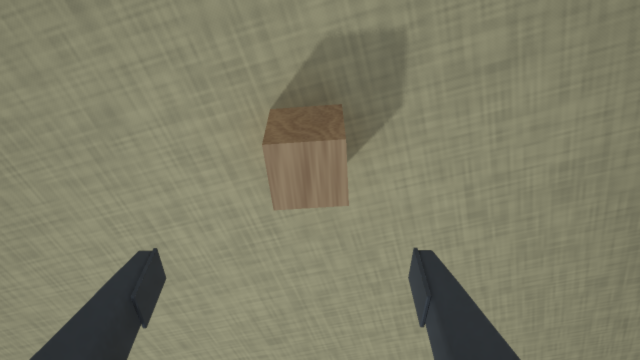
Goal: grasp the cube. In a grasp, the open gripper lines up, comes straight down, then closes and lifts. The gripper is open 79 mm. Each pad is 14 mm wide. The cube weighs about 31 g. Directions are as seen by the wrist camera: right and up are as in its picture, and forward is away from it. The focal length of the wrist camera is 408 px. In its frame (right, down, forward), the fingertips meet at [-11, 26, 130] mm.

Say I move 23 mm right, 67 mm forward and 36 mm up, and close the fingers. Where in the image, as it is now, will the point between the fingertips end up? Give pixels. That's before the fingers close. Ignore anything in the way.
[344, 160]

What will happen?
It's held firmly, and lifts cleanly.

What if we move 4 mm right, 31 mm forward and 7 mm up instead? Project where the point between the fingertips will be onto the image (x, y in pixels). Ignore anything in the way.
[303, 229]

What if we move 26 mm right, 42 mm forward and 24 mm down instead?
[357, 298]

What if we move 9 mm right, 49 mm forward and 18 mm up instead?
[317, 199]

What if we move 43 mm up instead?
[286, 127]
